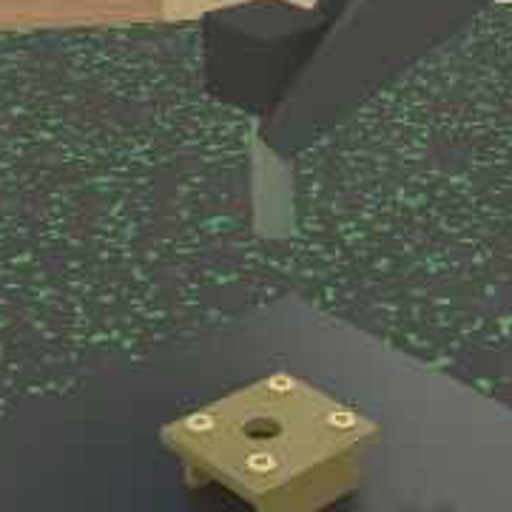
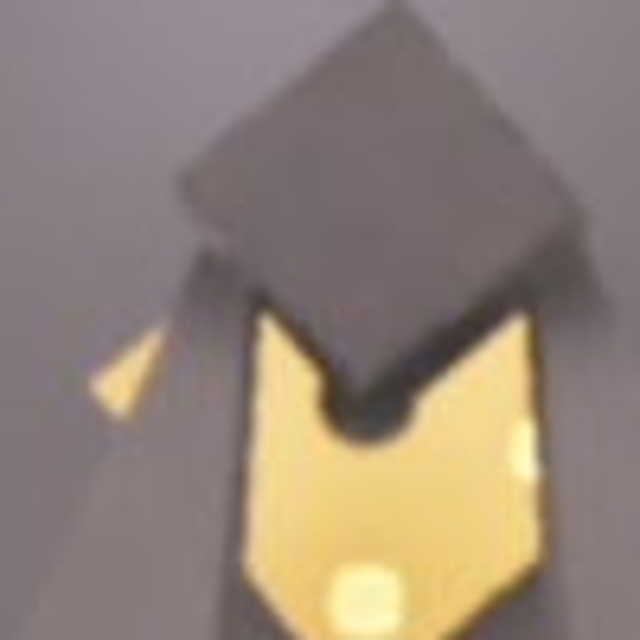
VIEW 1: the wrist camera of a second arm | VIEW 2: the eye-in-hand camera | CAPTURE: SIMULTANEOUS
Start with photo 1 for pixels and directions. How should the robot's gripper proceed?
Swing the gripped pin's tail end 2° to the far side, pivoting on its leading end. Move the gripped pin 3.1 mm left and 2.8 mm to the near side. Then slide it straight in.
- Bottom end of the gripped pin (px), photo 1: [273, 235]
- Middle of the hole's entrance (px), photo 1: [261, 427]
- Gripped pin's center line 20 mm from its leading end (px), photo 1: [271, 126]
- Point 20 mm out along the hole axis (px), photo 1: [259, 338]
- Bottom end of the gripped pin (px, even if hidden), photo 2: [404, 338]
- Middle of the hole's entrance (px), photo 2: [367, 397]
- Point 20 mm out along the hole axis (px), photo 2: [364, 347]
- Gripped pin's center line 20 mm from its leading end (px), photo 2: [392, 269]
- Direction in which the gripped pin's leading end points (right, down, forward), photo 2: [0.04, 0.23, 0.97]
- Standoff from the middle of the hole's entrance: 39.2 mm
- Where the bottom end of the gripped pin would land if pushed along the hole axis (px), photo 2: [402, 438]
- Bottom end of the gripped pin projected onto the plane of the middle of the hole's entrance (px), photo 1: [277, 419]
